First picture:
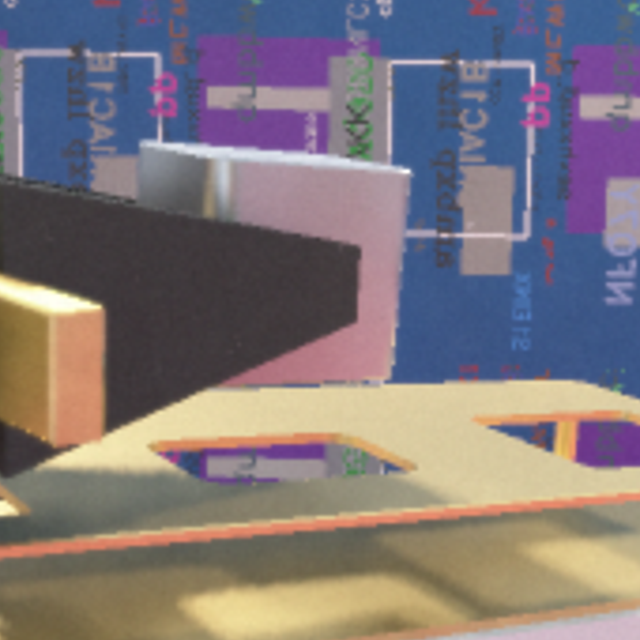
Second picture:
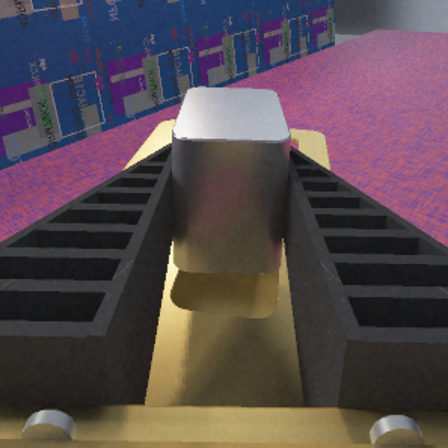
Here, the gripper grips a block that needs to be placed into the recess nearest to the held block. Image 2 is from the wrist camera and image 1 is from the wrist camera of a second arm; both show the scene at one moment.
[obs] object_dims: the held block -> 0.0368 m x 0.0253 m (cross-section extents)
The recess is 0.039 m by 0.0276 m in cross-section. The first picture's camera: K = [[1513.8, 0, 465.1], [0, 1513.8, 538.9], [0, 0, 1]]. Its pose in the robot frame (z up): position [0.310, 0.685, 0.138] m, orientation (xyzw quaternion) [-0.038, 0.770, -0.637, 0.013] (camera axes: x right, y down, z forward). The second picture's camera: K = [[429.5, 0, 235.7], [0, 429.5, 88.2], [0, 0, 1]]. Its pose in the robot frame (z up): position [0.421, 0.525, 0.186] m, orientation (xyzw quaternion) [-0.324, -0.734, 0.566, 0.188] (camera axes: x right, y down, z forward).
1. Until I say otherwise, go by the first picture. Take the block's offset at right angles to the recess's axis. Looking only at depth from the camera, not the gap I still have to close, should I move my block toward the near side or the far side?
Toward the far side.
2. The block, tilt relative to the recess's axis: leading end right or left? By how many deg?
Left, 1°
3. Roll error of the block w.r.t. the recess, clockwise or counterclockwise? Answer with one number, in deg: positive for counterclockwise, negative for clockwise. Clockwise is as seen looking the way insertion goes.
8
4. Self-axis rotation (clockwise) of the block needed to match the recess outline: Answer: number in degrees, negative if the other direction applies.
8
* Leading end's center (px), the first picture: [262, 367]
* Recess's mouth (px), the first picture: [283, 456]
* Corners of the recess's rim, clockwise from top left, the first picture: [136, 441], [345, 431], [430, 470], [209, 485]
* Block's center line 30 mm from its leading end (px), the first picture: [276, 173]
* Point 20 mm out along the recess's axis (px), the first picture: [291, 333]
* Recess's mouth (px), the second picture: [231, 259]
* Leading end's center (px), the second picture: [228, 225]
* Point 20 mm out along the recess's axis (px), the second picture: [232, 198]
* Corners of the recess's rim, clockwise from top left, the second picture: [198, 215], [281, 223], [276, 321], [164, 307]
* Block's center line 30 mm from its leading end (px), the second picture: [231, 119]
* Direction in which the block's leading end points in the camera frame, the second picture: [-0.03, 0.96, 0.29]
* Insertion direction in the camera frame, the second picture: [-0.03, 0.95, 0.30]
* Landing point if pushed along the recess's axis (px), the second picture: [226, 270]
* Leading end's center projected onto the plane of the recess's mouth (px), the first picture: [256, 456]
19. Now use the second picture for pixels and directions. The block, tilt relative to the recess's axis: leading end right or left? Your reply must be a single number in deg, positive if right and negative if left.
0
